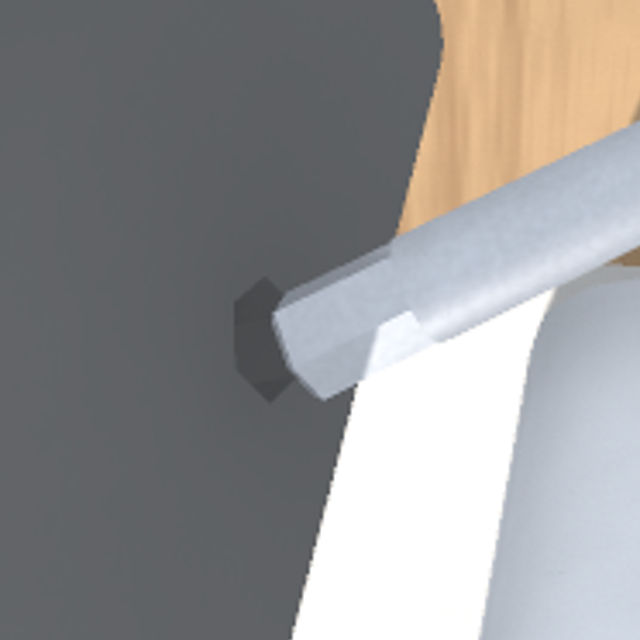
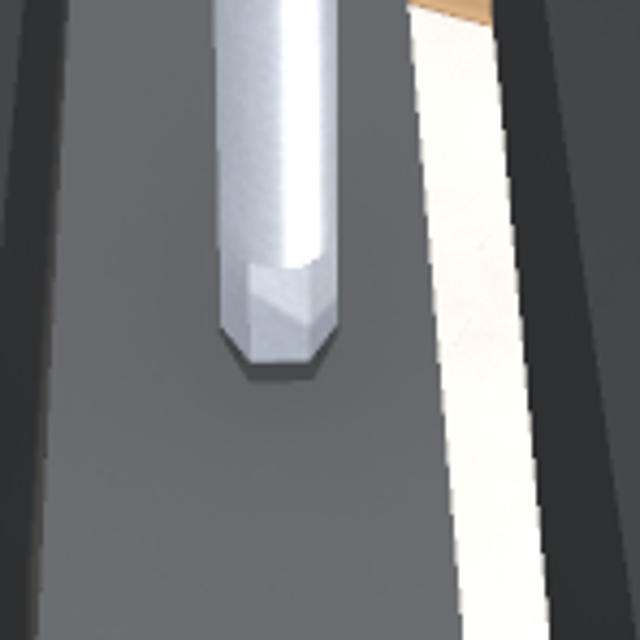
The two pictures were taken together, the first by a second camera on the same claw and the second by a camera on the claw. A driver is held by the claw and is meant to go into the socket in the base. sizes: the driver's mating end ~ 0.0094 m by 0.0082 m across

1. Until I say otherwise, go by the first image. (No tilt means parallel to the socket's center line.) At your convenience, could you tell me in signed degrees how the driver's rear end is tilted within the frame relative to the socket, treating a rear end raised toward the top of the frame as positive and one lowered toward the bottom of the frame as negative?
+14°
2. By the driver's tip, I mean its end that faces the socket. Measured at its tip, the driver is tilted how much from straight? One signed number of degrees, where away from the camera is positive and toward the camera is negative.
-13°
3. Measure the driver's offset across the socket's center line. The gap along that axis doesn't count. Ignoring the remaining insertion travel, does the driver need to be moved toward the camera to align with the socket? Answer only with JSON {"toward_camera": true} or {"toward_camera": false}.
{"toward_camera": false}
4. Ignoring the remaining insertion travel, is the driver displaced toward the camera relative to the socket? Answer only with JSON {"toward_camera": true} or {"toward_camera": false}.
{"toward_camera": true}
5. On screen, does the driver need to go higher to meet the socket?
Yes
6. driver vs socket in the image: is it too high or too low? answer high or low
low
